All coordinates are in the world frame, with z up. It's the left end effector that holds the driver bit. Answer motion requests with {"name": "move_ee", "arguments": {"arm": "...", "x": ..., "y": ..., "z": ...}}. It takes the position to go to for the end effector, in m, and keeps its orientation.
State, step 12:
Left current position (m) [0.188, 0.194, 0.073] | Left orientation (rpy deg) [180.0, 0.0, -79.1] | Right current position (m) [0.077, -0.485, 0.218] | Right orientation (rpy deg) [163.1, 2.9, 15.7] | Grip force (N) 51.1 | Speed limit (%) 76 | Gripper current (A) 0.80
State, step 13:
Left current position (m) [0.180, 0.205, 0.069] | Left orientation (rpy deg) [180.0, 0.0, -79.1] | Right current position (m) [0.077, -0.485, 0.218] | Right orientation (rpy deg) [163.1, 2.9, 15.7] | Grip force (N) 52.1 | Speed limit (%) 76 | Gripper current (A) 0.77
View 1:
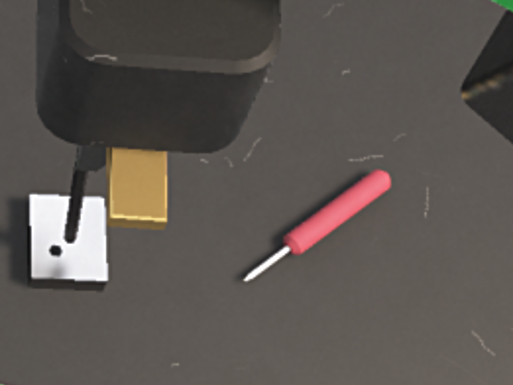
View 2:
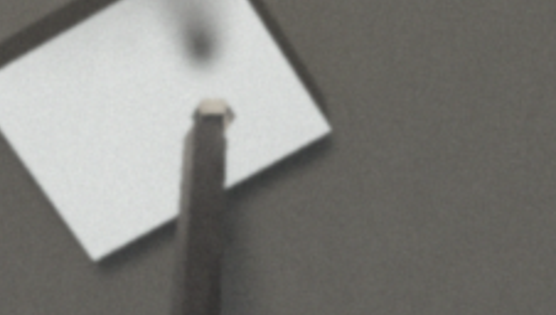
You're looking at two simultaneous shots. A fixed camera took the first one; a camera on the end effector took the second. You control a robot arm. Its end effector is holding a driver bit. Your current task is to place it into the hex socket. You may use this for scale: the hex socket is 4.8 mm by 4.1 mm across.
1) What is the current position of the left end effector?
[0.180, 0.205, 0.069]
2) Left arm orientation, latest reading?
[180.0, 0.0, -79.1]
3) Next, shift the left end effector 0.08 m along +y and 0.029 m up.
{"name": "move_ee", "arguments": {"arm": "left", "x": 0.180, "y": 0.285, "z": 0.098}}
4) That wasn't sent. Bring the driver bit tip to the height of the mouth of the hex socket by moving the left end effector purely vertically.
{"name": "move_ee", "arguments": {"arm": "left", "x": 0.180, "y": 0.205, "z": 0.058}}
